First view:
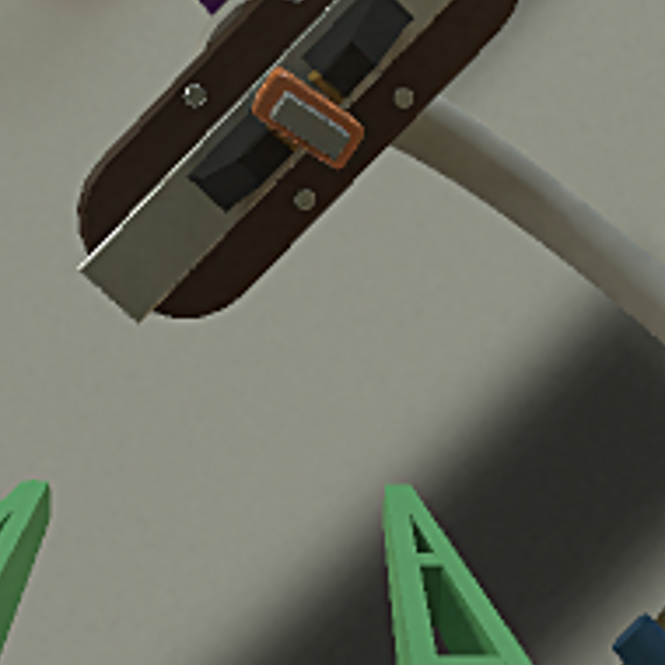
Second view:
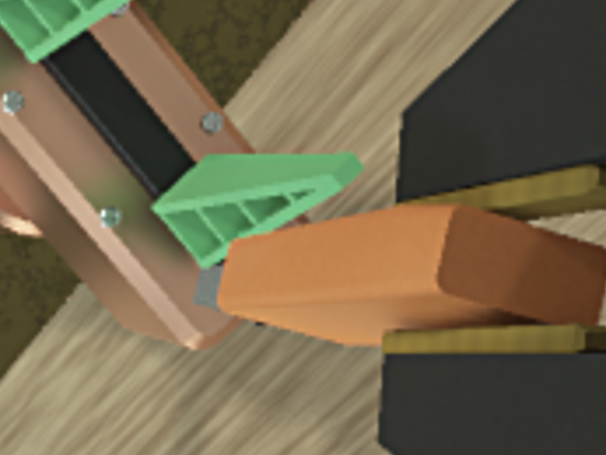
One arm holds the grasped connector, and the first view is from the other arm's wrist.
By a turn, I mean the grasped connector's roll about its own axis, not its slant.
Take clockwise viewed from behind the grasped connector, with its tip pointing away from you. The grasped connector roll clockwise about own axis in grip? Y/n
yes

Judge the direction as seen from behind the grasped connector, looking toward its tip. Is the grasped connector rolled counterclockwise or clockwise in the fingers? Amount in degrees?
10° clockwise

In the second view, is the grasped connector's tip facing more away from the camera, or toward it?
away
